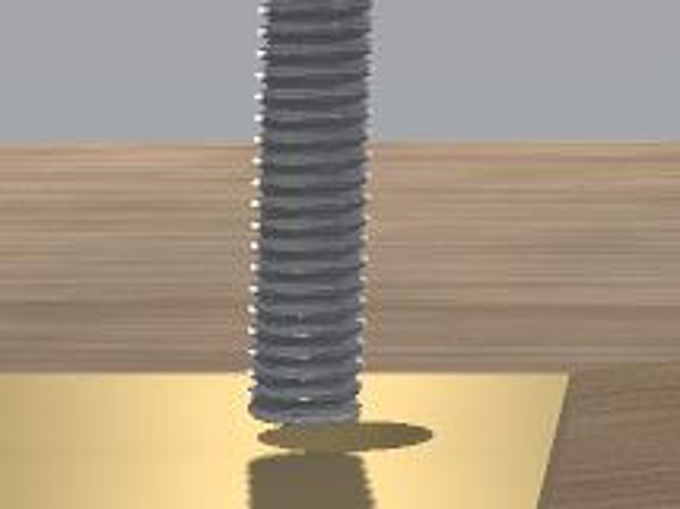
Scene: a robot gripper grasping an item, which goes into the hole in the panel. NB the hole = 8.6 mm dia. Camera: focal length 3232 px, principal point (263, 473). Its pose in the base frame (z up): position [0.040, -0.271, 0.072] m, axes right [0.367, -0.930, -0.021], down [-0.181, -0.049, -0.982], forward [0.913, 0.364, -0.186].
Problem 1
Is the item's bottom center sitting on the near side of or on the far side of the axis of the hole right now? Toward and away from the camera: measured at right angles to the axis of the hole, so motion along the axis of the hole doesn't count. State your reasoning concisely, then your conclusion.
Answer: Bottom at (304, 415), hole at (345, 435)
Gap along the axis ≈ 2.2 mm
Pushed straight in, it lands at (304, 446)
Its miss has a component of 10.0 px to the near side
Scale that way ≈ 2.59 px/mm
Offset = 10.0 / 2.59 = 3.9 mm
So: near side
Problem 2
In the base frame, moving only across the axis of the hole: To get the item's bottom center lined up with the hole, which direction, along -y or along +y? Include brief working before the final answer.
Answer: Move right ≈ 2.8 mm, along [0.35, -0.94, 0.00]
Move to the far side ≈ 3.9 mm, along [0.94, 0.35, 0.00]
y: 2.8 × -0.94 + 3.9 × 0.35 = -1.3 mm
So: -y
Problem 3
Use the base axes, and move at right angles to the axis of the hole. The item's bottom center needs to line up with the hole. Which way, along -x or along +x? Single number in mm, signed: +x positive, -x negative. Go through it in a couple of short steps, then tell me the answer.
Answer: Move right ≈ 2.8 mm, along [0.35, -0.94, 0.00]
Move to the far side ≈ 3.9 mm, along [0.94, 0.35, 0.00]
x: 2.8 × 0.35 + 3.9 × 0.94 = 4.6 mm
So: +4.6
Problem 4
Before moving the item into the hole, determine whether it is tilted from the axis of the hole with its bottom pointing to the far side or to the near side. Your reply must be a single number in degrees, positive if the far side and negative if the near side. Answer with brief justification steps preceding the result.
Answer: If it were straight, the item would be seen about 80° from end-on
It's seen about 77° from end-on
Its tail end leans 80 - 77 = 3° to the near side, so its bottom points to the far side
So: +3
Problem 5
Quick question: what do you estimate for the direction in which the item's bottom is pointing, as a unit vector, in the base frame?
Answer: [0.03, 0.07, -1.00]
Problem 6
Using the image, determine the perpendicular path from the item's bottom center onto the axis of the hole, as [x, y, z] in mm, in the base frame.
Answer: [4.6, -1.2, 0.0]
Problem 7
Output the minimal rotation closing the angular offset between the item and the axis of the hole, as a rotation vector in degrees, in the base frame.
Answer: [-4, 2, 0]
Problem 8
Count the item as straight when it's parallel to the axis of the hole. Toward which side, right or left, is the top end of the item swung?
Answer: right
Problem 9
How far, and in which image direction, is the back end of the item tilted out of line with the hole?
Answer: 3° to the right
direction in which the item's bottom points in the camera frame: [-0.03, 0.97, 0.24]
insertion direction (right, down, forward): [0.02, 0.98, 0.19]
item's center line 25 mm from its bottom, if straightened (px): (296, 41)
